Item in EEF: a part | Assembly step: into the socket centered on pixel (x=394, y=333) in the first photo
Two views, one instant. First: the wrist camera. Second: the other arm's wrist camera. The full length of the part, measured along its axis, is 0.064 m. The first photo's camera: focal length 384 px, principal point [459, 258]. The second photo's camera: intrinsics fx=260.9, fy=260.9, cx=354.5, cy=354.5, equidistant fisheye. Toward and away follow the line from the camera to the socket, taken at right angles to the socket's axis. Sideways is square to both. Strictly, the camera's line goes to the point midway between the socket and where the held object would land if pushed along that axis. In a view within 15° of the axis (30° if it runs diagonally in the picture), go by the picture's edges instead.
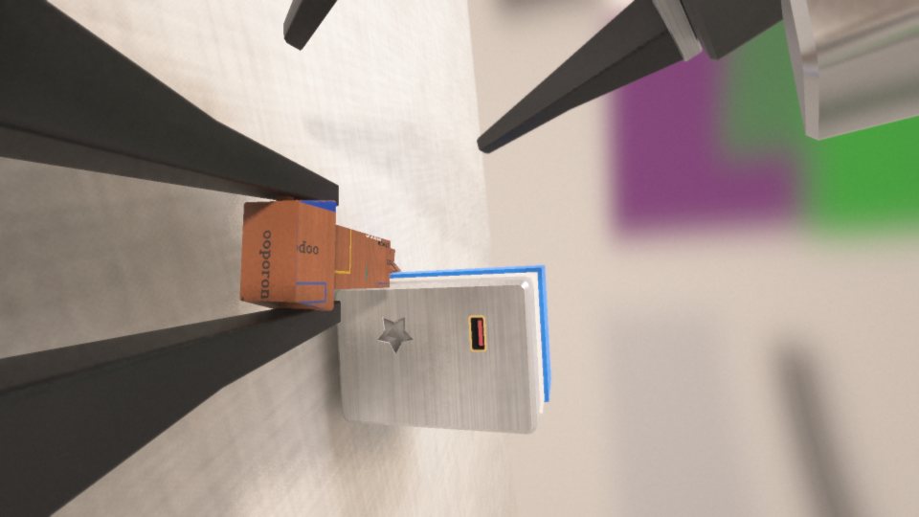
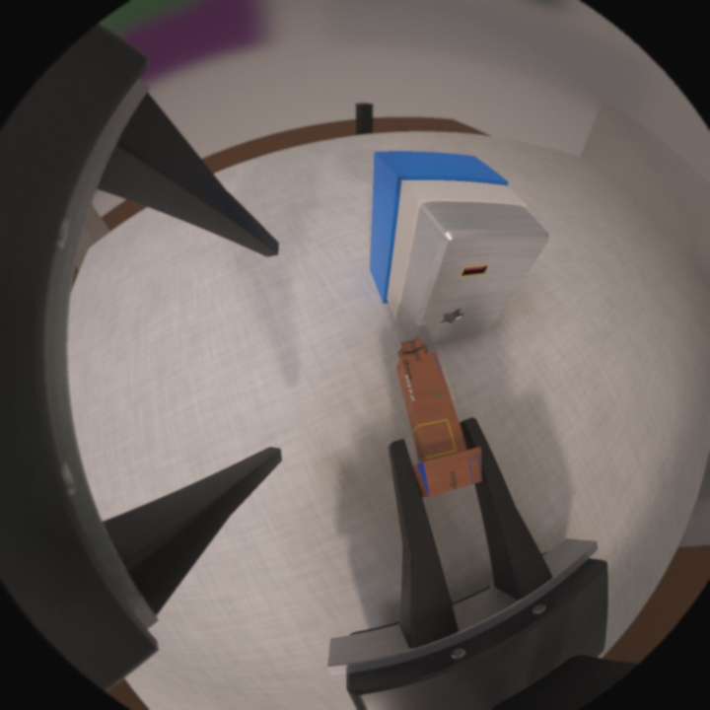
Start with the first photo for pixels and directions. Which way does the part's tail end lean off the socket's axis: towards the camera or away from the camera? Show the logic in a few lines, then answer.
Tip at [384, 265]
50 mm back along its center line: [308, 255]
If it were straight, that would be at [294, 272]
The difference has a component of 16.8 px towards the camera
At about 3.5 px/mm, that's 16.8 / 3.5 = 4.8 mm
Its tail end leans asin(4.8 / 50) = 6° that way, so its tip points away from the camera
Answer: Towards

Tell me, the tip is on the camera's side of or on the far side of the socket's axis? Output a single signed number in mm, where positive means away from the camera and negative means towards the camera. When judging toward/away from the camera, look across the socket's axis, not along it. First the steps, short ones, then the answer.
The first photo: tip at [384, 265], socket at [394, 333]
The second photo: tip at [411, 345], socket at [451, 317]
Let g be the gap along the axis, d the offset away from the first photo's camera, and s the offset downward in the first photo
s ≈ -26.7 mm
In the first photo it looks -7.2 mm out along the axis: 0.46 g + 0.87 d + 0.16 s = -7.2
In the second photo it looks 3.2 mm out along the axis: 0.9 g + 0.42 d + 0.14 s = 3.2
Solving: g = 12.3 mm, d = -9.9 mm
Answer: -9.9

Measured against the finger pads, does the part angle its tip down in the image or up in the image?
Down

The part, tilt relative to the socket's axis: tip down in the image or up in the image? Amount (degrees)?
Down, 3°

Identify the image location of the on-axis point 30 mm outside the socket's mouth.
[356, 352]

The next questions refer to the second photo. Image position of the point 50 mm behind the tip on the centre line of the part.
[441, 454]

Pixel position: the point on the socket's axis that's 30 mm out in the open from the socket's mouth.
[475, 369]

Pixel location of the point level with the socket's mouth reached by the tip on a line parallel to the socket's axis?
[402, 323]

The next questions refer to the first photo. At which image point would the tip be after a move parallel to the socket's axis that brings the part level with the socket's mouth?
[398, 264]

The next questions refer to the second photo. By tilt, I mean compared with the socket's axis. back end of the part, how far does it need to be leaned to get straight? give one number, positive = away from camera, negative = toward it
+6°

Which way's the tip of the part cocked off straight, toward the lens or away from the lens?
Away

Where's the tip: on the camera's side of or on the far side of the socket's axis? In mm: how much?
Camera's side, 15.4 mm

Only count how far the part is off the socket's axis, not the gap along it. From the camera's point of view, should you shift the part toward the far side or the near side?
The far side
